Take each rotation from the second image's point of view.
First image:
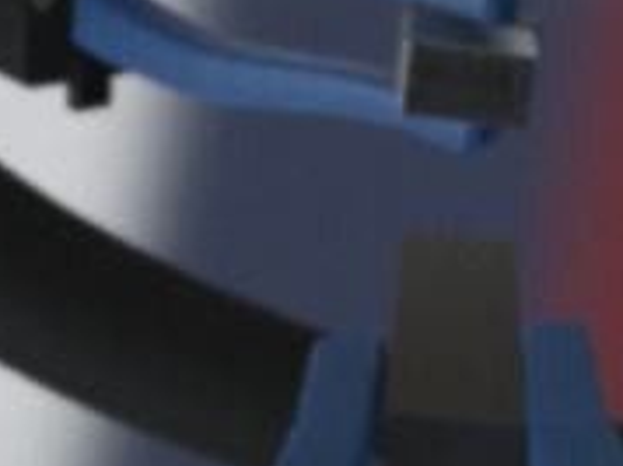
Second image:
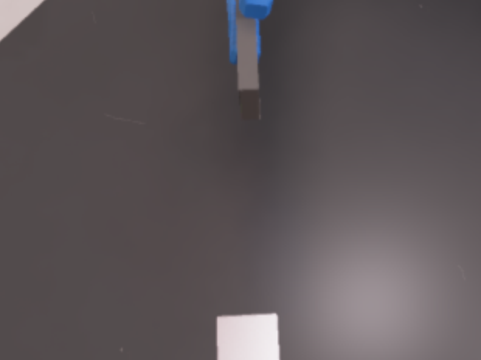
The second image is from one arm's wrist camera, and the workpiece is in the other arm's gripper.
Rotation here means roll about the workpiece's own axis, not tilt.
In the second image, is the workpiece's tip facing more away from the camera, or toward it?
toward

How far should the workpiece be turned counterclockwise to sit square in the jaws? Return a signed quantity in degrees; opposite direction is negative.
-12
